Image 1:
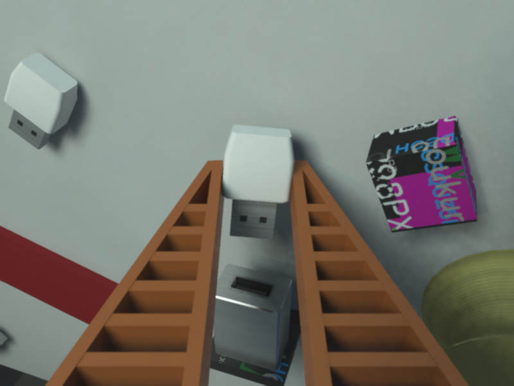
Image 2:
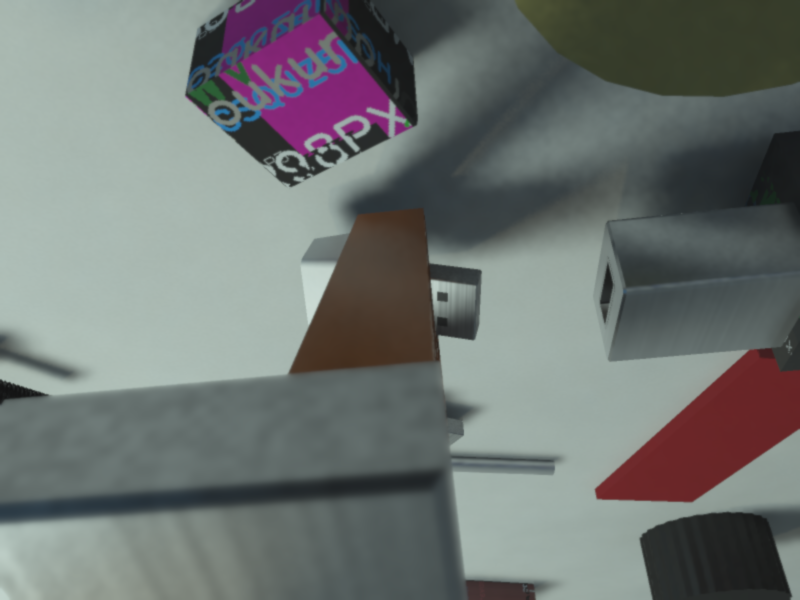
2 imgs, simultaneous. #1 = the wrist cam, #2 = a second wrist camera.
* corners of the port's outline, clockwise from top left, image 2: (608, 260), (613, 284), (605, 325), (599, 302)
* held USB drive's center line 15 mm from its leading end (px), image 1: (256, 183)

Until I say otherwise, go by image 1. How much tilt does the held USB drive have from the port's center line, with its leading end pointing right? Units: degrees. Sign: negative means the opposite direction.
-5.5

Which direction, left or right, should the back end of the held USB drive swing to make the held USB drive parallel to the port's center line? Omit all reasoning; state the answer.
left
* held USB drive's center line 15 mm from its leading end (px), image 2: (392, 293)

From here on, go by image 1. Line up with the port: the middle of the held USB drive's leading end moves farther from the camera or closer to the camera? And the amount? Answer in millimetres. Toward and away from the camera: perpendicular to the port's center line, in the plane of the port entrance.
0 mm
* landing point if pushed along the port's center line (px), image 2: (606, 293)
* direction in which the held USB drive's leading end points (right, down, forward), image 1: [-0.09, 0.92, 0.38]
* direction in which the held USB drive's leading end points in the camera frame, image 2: [0.97, 0.13, -0.22]
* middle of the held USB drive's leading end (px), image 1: (251, 234)

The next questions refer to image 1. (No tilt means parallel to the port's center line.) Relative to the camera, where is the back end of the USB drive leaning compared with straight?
Away from the camera

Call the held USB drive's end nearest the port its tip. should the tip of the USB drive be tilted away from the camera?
yes
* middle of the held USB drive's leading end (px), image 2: (478, 305)
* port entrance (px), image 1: (251, 286)
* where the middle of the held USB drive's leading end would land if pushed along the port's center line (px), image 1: (251, 286)
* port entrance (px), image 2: (606, 294)

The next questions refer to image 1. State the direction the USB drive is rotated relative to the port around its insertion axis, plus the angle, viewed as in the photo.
counterclockwise, 18.6°

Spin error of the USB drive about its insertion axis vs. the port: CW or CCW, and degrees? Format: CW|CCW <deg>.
CCW 18.6
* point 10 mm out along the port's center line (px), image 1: (251, 263)
